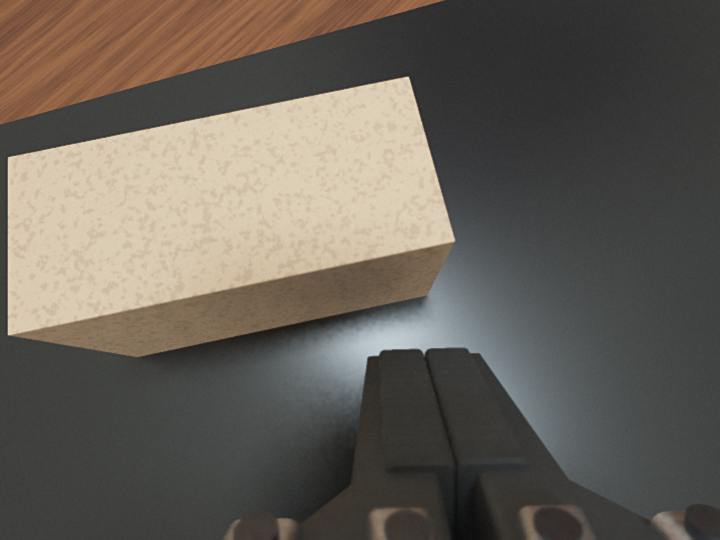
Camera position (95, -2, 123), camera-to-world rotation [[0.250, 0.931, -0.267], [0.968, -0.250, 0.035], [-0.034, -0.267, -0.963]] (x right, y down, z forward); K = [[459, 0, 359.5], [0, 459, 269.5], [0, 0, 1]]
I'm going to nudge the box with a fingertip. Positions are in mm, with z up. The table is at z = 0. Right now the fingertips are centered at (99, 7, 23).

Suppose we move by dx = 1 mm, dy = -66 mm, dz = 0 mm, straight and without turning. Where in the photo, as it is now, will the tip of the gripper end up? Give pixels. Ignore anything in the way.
(114, 496)

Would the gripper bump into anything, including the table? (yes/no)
no
